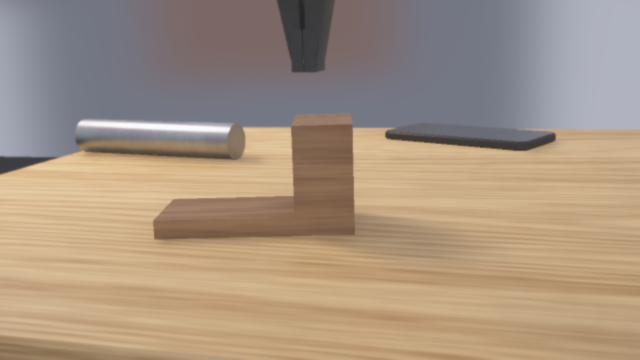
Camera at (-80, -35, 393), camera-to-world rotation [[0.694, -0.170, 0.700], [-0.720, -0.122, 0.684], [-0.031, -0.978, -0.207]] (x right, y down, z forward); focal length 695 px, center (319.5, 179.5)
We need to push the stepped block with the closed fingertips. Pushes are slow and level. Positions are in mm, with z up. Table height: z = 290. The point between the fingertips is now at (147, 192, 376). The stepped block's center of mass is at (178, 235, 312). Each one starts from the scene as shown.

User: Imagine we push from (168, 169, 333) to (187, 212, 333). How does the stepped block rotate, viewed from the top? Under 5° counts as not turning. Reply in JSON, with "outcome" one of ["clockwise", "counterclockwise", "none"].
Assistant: {"outcome": "counterclockwise"}

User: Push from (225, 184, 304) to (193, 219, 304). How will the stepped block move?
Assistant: It slides along with almost no turn.

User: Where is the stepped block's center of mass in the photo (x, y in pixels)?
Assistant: (296, 185)
